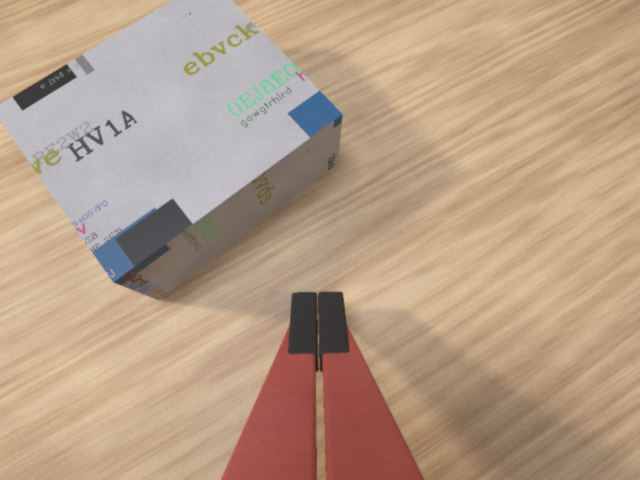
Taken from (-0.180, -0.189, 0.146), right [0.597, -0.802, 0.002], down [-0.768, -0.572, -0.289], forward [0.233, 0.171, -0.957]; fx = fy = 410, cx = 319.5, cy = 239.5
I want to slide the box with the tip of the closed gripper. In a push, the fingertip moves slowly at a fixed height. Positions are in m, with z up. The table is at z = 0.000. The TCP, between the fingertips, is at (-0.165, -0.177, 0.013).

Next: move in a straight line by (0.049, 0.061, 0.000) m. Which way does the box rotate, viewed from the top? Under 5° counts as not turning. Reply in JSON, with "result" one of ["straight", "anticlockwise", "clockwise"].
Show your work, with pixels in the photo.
The push goes from (317, 300) to (265, 98).
In the photo, it goes mostly up.
The center of mass is at (183, 139). Projected to the push's height, it's at (187, 144).
The push's line passes right of the center of mass.
Pushing up, right of the center of mass, turns it counterclockwise.
Answer: {"result": "anticlockwise"}
